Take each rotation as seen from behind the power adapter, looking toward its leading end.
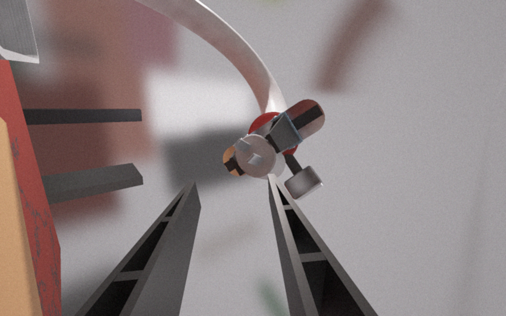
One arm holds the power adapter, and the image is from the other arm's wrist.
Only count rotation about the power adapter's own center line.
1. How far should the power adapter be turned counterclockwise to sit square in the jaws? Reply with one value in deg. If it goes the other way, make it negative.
15
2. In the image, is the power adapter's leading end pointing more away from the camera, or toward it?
toward
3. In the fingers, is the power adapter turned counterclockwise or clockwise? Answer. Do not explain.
clockwise
